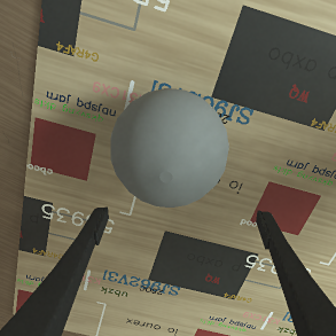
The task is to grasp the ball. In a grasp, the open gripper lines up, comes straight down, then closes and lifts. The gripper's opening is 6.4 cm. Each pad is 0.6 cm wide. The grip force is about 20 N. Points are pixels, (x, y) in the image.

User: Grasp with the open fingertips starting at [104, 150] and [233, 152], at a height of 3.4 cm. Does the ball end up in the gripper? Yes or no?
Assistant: Yes
